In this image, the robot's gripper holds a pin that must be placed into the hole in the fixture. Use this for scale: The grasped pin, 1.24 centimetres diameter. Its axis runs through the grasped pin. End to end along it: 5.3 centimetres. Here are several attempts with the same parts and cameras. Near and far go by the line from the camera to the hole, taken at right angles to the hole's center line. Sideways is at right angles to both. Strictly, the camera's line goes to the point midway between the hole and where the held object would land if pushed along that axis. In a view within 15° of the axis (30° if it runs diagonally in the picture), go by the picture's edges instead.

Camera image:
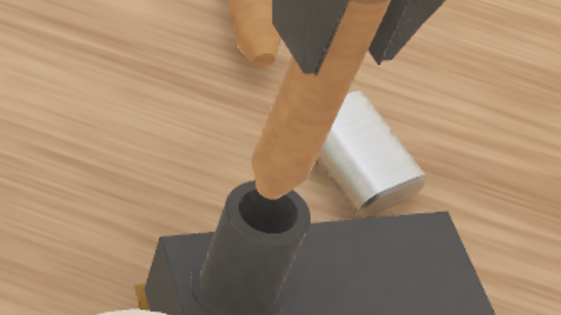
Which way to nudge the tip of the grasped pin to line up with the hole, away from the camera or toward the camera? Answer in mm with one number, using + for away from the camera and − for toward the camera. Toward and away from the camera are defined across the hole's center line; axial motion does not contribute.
-2
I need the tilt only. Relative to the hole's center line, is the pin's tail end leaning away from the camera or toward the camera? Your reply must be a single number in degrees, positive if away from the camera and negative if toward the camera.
1
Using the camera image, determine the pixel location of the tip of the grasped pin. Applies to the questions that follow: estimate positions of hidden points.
(270, 188)
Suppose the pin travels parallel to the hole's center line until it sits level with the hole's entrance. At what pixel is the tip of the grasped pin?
(265, 201)
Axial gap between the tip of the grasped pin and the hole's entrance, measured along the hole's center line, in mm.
4 mm

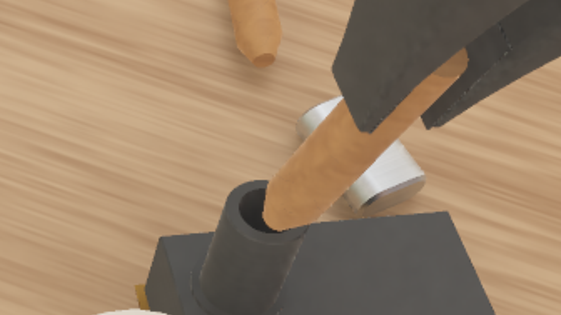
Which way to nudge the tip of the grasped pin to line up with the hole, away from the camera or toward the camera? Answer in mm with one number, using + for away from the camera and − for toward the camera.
6
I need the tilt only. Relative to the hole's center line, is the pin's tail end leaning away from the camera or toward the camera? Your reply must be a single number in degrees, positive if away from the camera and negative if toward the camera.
0
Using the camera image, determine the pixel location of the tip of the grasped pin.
(275, 218)
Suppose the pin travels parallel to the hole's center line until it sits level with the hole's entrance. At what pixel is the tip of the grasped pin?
(269, 234)
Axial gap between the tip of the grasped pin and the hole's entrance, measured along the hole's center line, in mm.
5 mm

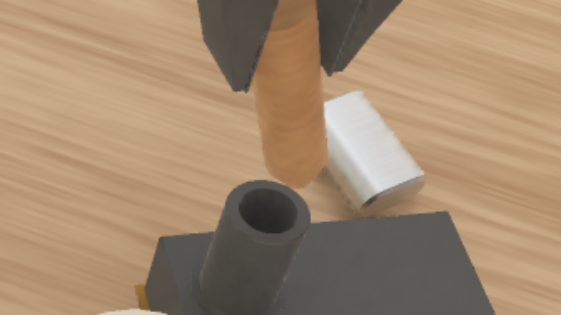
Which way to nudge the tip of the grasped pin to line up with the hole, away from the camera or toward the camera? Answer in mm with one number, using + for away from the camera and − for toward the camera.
-3
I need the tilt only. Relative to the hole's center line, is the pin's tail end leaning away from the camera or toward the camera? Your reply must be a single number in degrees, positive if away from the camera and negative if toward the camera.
-15
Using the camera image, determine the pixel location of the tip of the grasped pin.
(298, 177)
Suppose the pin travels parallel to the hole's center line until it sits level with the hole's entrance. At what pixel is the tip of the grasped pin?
(286, 206)
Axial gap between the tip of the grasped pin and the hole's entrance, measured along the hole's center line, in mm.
9 mm

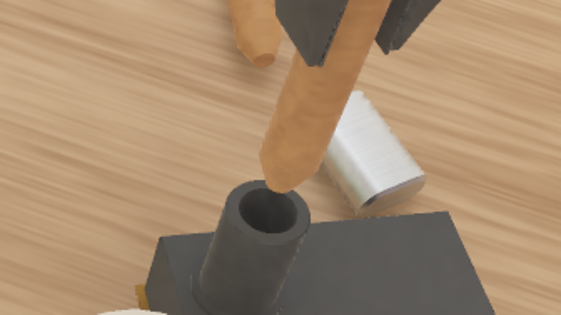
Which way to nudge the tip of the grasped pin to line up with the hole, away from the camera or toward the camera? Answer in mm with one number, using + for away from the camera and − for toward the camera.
0
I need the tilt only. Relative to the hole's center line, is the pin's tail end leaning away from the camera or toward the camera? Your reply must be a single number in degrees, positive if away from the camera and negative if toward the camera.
0
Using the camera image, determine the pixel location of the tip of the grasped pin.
(279, 182)
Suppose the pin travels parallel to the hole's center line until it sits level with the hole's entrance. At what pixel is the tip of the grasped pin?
(268, 210)
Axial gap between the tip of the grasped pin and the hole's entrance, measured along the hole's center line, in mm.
9 mm

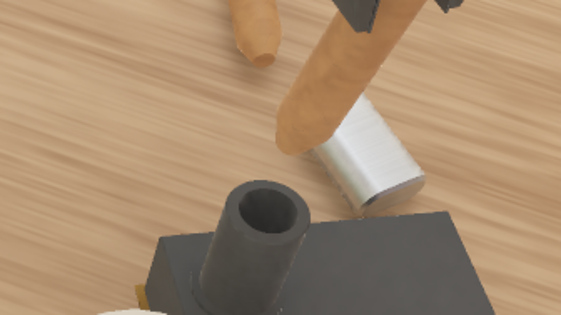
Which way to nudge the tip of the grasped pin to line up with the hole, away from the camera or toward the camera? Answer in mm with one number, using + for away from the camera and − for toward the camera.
-6
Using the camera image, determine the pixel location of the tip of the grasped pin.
(289, 144)
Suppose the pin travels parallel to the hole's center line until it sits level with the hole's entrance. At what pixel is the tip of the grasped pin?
(271, 189)
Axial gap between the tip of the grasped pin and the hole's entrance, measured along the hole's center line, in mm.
14 mm

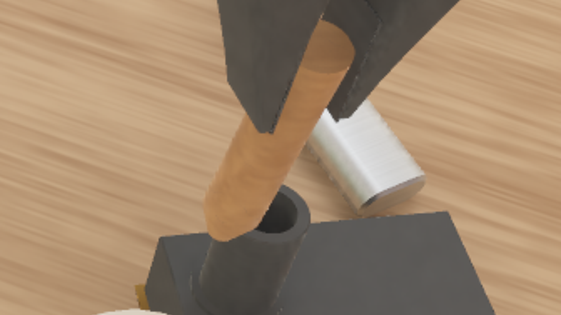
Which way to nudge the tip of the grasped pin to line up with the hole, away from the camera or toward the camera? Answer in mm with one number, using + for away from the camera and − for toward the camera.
12
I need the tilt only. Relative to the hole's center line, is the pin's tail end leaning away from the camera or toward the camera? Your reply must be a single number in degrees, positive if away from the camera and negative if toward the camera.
-2
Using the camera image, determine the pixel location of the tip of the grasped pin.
(220, 229)
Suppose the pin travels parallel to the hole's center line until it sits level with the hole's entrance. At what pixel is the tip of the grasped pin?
(217, 237)
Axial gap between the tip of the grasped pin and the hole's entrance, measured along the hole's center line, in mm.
3 mm

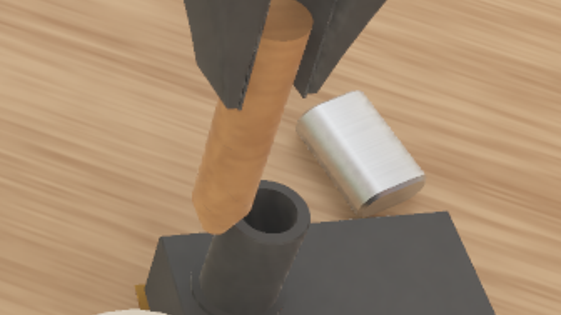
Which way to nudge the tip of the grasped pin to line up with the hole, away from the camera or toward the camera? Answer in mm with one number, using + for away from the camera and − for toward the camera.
9
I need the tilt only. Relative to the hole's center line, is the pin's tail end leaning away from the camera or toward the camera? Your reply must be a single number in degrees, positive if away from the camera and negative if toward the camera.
1
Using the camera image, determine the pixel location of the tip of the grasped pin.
(214, 223)
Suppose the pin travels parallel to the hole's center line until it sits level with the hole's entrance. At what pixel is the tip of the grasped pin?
(214, 224)
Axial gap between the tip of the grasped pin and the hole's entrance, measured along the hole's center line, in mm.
0 mm

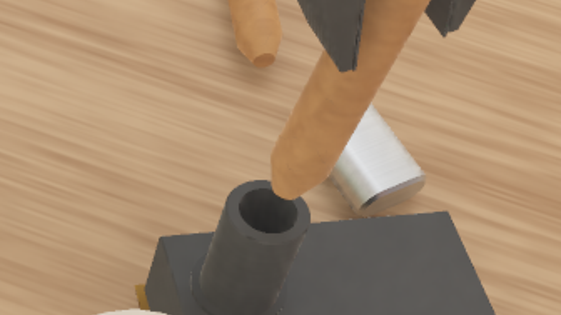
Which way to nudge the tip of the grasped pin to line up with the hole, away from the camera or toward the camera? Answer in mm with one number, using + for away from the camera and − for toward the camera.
2
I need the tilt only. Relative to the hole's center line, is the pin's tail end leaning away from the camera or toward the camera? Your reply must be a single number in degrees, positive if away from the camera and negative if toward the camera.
8
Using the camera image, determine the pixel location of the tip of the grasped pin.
(285, 189)
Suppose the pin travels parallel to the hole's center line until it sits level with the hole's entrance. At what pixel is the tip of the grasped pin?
(272, 220)
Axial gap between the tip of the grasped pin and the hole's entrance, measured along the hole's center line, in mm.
10 mm
